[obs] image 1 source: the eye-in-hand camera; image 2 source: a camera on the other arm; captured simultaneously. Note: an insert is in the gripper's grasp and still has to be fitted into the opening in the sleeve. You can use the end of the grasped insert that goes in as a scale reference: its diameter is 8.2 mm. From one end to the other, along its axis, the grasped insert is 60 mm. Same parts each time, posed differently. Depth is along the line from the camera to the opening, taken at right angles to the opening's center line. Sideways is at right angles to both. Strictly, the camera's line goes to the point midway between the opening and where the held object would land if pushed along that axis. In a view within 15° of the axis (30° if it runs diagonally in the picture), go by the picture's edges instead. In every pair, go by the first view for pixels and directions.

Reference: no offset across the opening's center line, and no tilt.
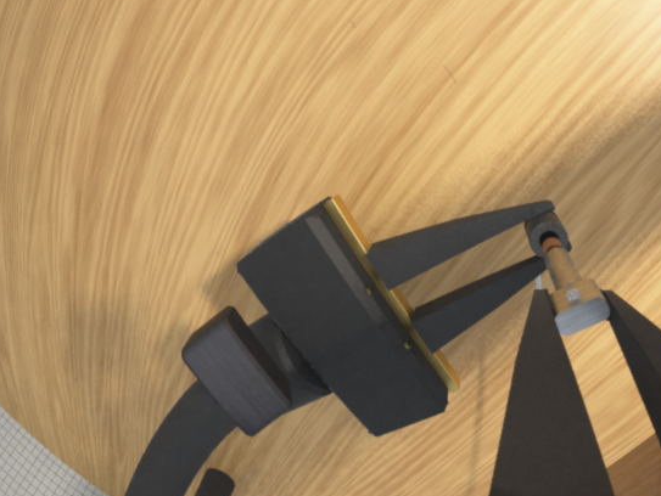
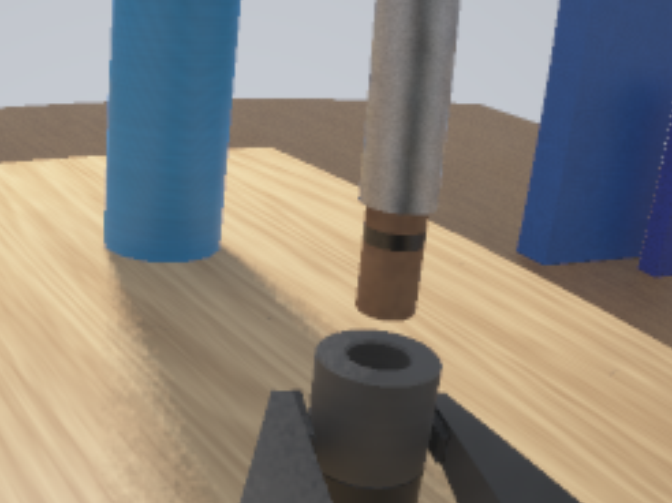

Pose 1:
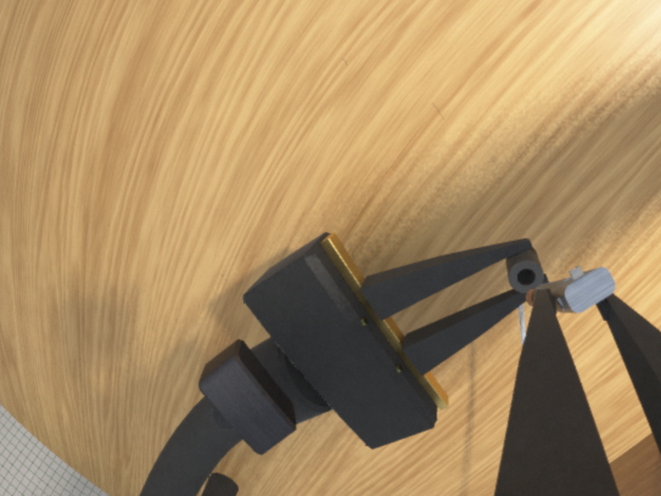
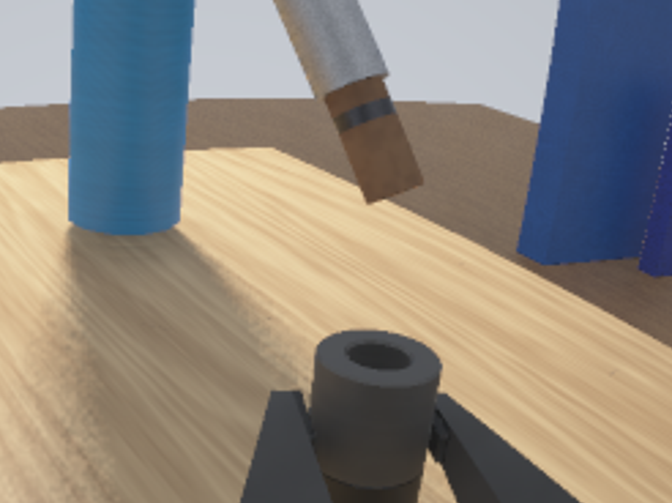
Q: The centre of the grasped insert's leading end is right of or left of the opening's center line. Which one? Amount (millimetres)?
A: 1.4 mm right
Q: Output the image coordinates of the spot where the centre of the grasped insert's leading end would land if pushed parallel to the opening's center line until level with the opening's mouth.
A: [528, 276]

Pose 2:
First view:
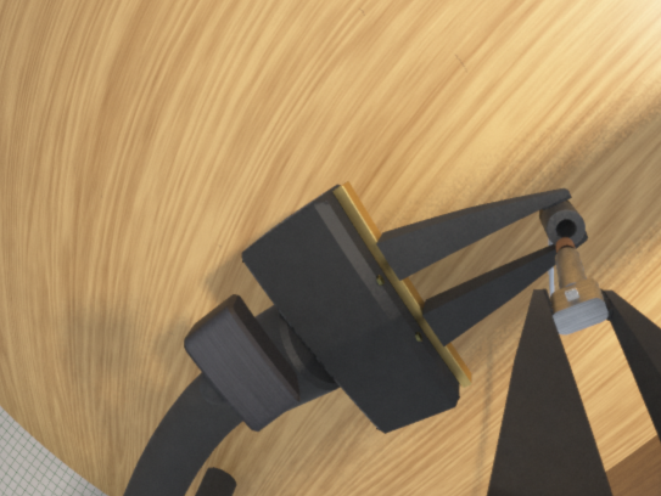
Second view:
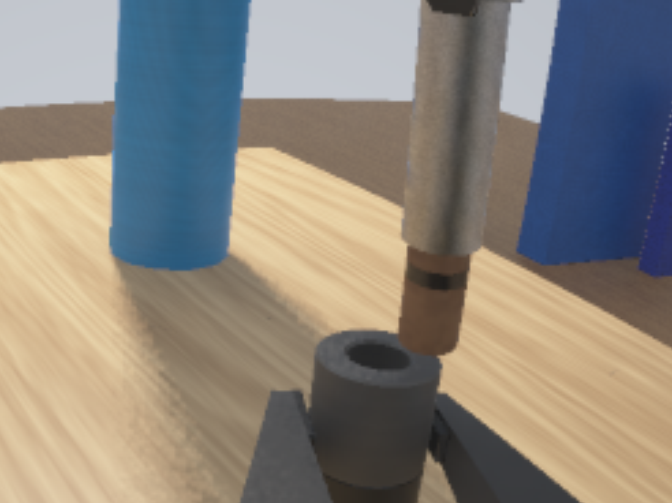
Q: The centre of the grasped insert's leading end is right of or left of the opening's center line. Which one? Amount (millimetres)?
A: 4.0 mm left
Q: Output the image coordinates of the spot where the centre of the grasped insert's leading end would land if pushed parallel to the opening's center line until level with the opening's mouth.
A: [563, 242]

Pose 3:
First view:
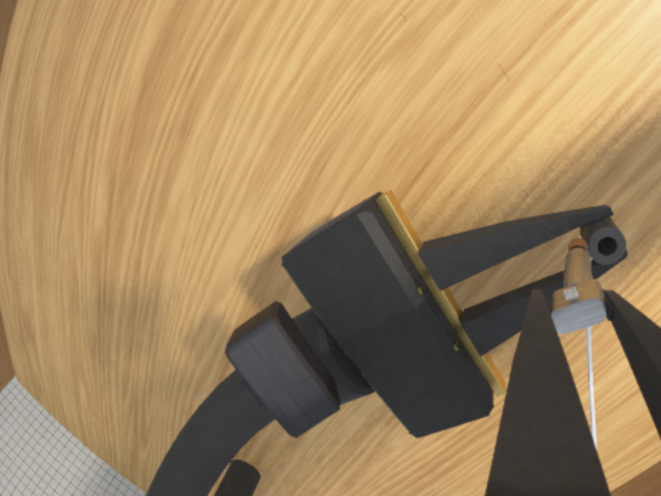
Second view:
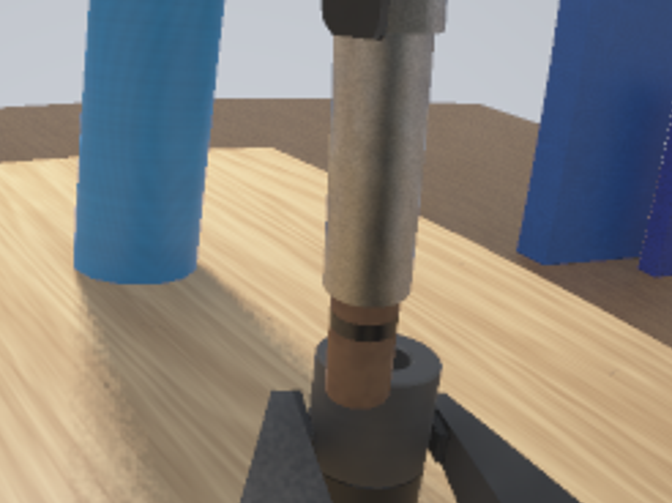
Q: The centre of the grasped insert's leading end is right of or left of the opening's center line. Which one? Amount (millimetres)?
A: 11.6 mm left
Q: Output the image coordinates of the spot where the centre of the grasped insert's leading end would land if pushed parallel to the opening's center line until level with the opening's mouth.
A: [577, 245]
